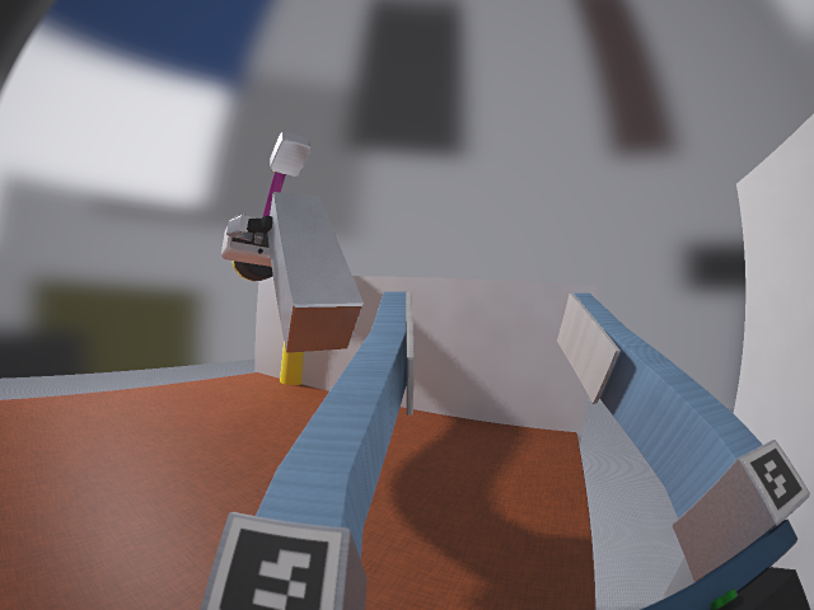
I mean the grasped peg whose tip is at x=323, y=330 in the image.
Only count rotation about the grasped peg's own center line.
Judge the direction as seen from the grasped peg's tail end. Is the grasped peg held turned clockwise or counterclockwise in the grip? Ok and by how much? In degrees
clockwise, 10°
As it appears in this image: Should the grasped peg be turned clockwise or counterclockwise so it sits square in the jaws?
clockwise
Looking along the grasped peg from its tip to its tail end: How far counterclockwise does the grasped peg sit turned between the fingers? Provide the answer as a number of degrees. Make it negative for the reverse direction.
10
